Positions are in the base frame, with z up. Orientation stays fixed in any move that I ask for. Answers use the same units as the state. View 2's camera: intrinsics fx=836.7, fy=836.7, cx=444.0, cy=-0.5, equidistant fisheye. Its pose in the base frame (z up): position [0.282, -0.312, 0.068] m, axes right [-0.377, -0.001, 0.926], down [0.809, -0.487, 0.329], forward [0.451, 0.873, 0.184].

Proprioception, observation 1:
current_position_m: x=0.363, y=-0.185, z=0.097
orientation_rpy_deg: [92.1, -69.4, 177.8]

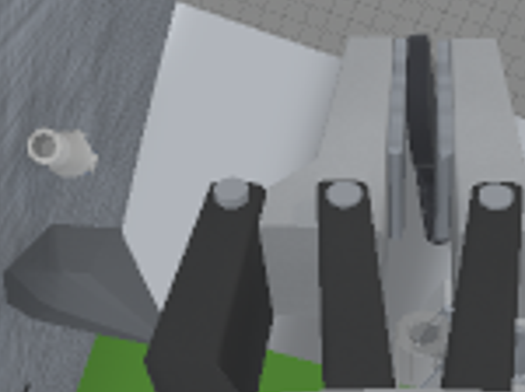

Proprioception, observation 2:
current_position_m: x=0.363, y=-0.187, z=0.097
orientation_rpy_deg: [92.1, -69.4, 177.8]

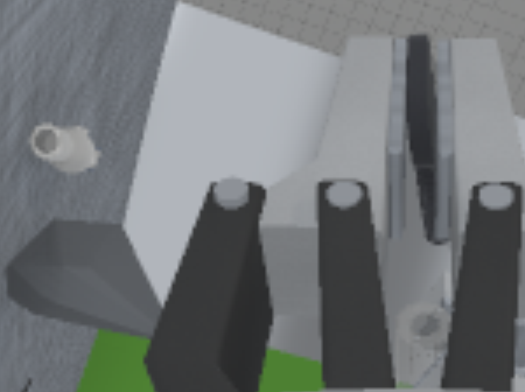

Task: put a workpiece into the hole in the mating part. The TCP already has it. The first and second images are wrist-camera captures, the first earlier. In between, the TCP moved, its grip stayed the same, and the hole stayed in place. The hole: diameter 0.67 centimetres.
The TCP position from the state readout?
x=0.363, y=-0.187, z=0.097
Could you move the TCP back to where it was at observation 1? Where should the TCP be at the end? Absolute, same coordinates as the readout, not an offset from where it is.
x=0.363, y=-0.185, z=0.097
